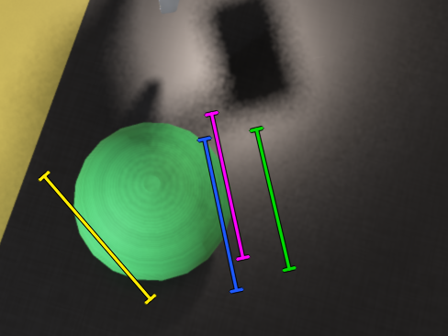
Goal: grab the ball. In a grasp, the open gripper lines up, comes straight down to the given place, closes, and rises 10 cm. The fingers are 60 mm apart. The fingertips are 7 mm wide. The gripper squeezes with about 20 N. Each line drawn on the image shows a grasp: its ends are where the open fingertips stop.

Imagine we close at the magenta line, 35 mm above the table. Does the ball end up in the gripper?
No
